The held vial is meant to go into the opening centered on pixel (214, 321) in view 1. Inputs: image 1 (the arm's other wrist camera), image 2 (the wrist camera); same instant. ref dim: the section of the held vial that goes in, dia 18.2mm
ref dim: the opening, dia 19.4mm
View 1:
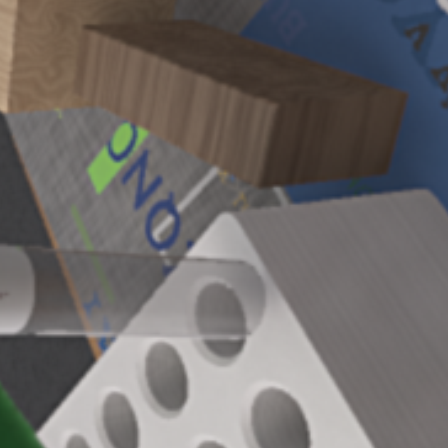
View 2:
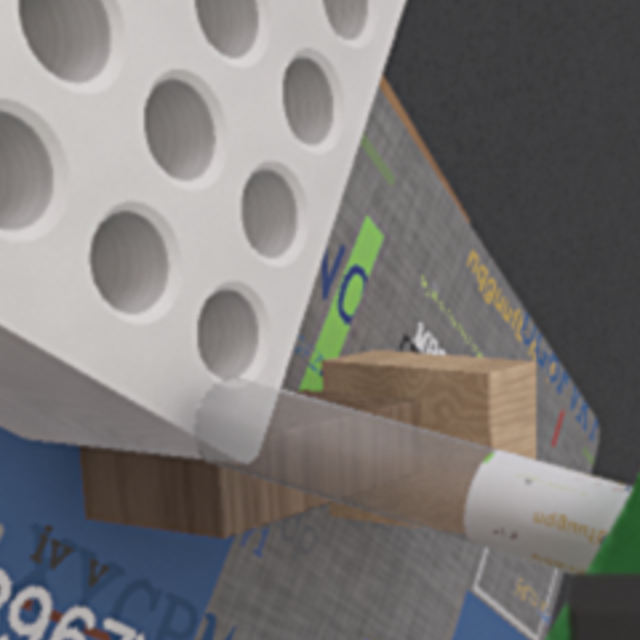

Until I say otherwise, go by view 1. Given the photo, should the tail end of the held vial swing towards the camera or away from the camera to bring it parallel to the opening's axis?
Away
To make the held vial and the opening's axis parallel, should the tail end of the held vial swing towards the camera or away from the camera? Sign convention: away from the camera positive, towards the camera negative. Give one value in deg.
4.3
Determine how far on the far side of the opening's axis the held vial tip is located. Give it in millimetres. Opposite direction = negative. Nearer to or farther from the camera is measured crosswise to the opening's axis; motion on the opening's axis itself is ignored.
-21.5
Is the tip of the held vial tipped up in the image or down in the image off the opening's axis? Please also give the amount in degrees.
Down, 8.7°
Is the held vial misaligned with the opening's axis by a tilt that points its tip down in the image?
Yes
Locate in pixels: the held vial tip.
[239, 299]
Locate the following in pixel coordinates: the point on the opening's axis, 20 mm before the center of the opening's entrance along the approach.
[147, 332]
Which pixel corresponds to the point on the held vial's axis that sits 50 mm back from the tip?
[53, 291]
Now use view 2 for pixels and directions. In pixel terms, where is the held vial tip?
[222, 419]
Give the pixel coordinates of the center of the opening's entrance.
[235, 335]
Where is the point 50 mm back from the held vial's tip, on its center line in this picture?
[440, 483]
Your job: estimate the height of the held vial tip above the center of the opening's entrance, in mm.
8.9 mm
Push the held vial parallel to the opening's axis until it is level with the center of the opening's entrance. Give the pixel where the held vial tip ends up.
[186, 415]
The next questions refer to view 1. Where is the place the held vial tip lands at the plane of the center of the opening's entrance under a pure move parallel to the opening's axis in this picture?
[270, 294]
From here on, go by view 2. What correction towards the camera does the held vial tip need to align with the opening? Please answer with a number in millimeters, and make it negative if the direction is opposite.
-13.0
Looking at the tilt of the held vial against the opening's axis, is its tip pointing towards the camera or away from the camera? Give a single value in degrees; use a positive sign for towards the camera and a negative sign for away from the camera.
2.8
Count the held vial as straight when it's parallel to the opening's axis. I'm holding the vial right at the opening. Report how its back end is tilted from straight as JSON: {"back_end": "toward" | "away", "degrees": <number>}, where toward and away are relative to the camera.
{"back_end": "away", "degrees": 2.8}
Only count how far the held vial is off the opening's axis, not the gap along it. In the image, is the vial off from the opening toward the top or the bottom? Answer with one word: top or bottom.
bottom
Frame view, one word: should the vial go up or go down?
up
